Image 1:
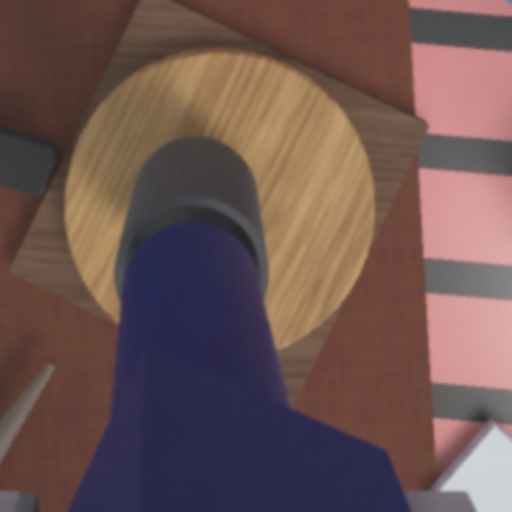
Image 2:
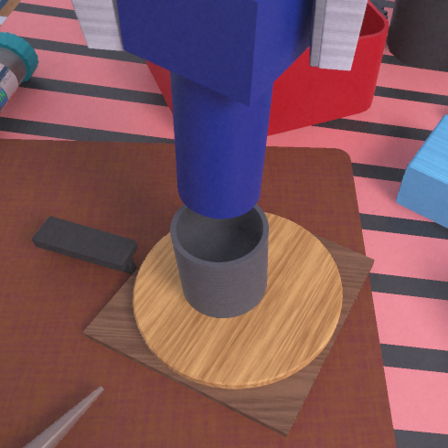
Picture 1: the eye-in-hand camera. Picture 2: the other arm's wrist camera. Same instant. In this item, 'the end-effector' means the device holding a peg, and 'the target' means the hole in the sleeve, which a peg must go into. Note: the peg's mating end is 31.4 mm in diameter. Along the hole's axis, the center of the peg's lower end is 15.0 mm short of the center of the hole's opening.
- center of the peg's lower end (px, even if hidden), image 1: (190, 286)
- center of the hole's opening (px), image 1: (191, 273)
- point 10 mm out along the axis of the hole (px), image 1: (190, 297)
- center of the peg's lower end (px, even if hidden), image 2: (219, 191)
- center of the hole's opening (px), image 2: (220, 227)
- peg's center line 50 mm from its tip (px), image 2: (222, 79)
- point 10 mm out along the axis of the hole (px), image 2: (218, 211)
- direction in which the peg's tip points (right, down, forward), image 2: [-0.19, 0.58, 0.79]
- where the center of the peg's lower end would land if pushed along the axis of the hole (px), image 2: (221, 216)
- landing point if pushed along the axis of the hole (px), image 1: (192, 251)
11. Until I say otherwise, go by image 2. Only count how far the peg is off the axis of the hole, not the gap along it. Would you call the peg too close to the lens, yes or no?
No
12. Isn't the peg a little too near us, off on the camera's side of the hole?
No
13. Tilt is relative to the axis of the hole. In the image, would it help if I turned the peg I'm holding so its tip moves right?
Yes
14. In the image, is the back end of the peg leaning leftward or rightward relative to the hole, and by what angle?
Rightward, 4°
